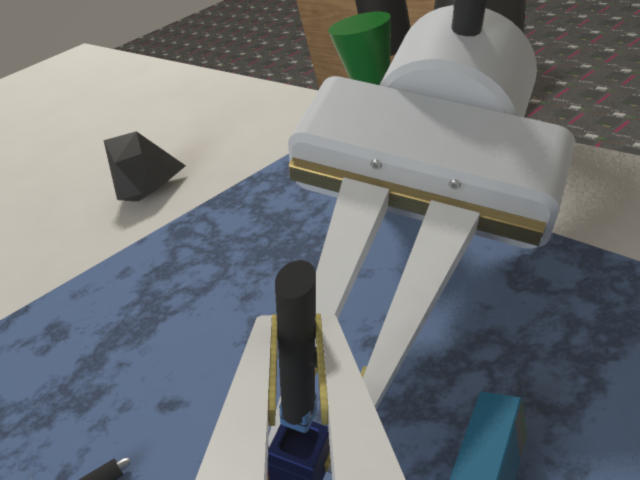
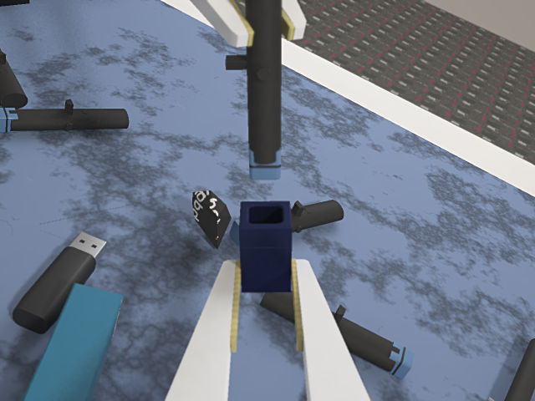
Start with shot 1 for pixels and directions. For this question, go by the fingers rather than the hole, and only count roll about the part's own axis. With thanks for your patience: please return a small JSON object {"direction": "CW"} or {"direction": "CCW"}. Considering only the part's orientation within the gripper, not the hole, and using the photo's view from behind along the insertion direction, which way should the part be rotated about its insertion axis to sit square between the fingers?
{"direction": "CCW"}

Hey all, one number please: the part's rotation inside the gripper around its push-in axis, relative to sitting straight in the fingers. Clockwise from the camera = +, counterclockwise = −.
23.8°
